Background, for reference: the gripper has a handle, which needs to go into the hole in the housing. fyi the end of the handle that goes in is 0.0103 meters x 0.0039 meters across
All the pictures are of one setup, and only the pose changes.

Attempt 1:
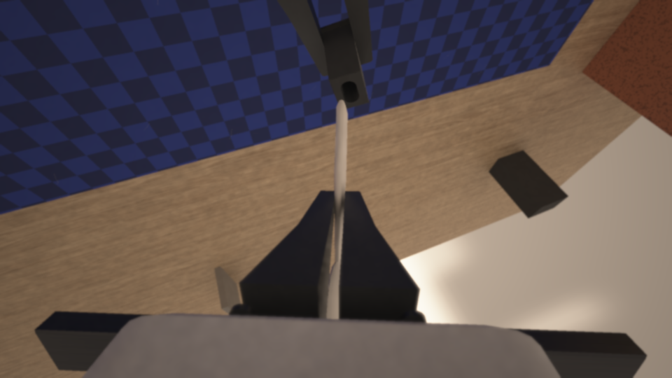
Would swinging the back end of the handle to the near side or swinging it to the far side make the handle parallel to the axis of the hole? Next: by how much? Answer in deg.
Near side, 11°
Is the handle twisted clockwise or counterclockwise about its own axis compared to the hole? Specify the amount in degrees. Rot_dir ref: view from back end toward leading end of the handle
Clockwise, 1°
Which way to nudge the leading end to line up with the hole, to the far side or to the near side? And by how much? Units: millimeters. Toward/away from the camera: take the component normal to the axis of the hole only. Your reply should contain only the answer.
Near side, 0.5 mm
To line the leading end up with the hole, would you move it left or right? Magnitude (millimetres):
Right, 4.7 mm
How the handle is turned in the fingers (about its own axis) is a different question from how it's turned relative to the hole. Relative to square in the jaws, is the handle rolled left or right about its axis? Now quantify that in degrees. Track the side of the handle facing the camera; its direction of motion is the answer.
Left, 13°
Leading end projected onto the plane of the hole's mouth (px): [341, 94]
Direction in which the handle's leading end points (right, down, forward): [0.03, -0.96, 0.28]

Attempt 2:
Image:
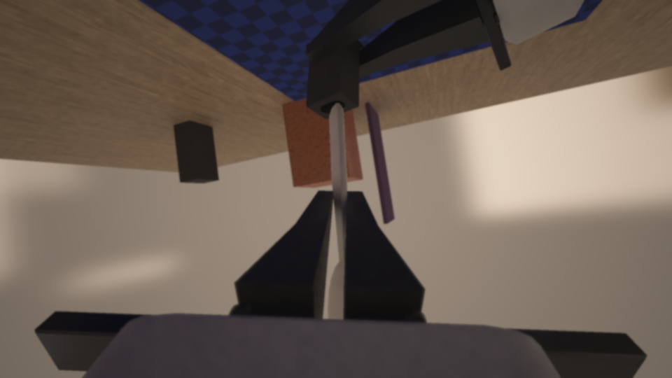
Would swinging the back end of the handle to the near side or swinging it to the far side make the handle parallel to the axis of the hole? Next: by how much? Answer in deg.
Far side, 4°
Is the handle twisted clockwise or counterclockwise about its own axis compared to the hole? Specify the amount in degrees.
Counterclockwise, 22°
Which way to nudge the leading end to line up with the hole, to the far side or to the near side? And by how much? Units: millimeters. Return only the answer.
Far side, 1.5 mm
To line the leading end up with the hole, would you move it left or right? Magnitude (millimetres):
Left, 1.8 mm
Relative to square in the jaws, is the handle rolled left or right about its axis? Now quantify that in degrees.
Right, 31°
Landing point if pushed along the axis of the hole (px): [335, 105]
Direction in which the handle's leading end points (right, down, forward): [-0.04, -0.94, 0.35]

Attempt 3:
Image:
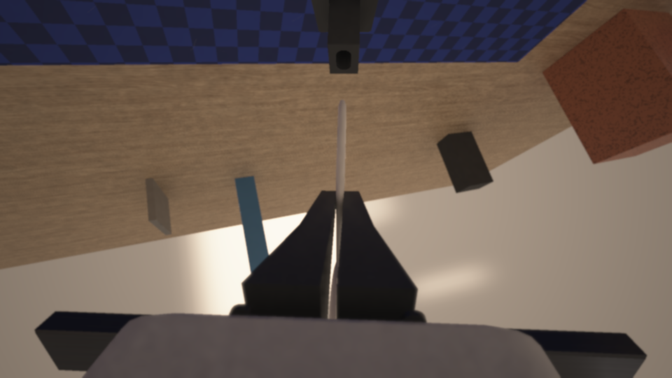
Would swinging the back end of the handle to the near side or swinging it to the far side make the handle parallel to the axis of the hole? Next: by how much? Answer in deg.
0°
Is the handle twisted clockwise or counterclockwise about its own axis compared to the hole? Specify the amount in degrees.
0°
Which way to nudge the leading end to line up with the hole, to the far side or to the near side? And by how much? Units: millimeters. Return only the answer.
0.0 mm
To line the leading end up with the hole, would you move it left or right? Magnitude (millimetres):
0.0 mm
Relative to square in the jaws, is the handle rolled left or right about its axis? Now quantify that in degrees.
0°
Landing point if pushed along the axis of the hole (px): [343, 60]
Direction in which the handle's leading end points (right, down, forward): [0.03, -0.96, 0.28]

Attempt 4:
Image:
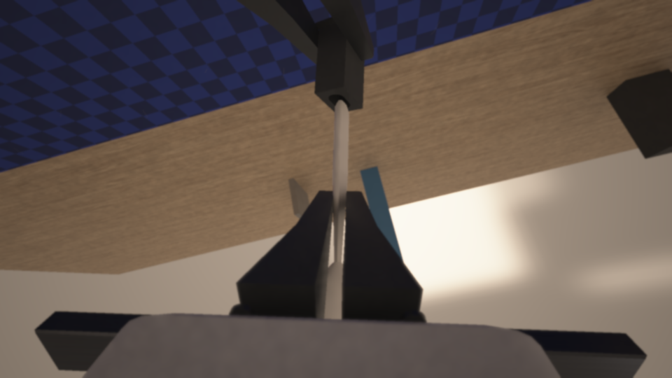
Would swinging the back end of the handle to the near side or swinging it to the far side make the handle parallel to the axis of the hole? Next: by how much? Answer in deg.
Far side, 4°
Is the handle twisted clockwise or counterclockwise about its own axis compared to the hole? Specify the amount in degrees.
Counterclockwise, 2°
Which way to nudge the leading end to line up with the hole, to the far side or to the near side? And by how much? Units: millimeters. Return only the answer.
Near side, 0.8 mm
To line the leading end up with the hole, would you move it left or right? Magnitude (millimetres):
Left, 1.4 mm
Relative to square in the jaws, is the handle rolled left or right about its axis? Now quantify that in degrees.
Left, 27°
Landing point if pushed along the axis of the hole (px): [342, 102]
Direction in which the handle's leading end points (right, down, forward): [0.03, -0.96, 0.28]

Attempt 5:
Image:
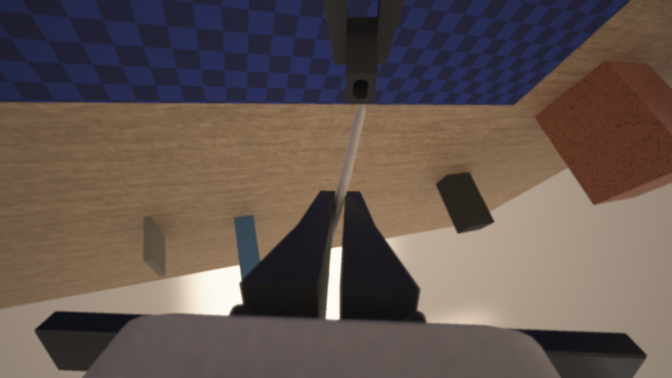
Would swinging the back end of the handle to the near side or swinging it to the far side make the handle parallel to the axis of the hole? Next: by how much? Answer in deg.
Near side, 3°
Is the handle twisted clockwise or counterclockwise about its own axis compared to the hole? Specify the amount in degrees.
Clockwise, 15°
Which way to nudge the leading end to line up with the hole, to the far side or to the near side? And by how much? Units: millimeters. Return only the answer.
Near side, 0.1 mm
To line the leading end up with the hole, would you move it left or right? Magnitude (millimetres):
Left, 0.3 mm
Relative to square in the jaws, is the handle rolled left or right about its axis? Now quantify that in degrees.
Right, 14°
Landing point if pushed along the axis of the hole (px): [361, 89]
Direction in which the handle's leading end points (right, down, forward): [0.22, -0.92, 0.34]

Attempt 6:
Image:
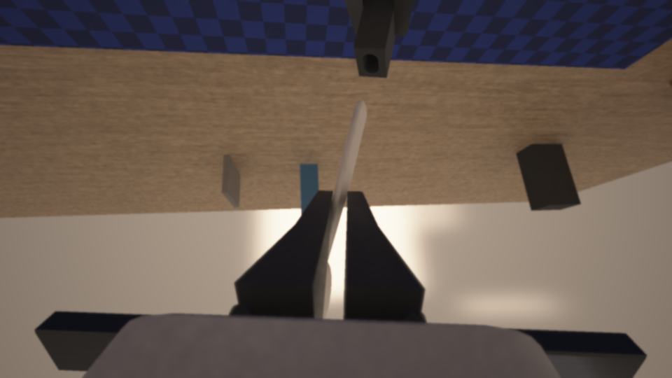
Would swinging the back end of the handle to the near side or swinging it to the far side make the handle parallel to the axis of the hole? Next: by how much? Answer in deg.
0°
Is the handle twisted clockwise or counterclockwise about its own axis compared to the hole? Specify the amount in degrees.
Counterclockwise, 12°
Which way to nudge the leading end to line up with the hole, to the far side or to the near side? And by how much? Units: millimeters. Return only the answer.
Far side, 3.7 mm
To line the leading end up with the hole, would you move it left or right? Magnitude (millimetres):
Left, 0.3 mm
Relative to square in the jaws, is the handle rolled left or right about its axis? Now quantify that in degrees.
Left, 22°
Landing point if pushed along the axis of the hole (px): [372, 59]
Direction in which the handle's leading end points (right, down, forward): [0.23, -0.94, 0.23]
